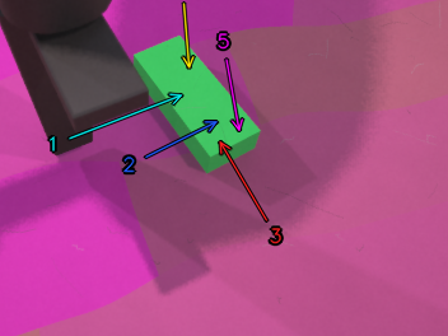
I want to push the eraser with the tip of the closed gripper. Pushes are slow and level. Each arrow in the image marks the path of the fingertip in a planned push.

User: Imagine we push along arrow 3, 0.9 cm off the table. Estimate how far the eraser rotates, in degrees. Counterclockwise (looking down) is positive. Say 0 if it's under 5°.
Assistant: 0
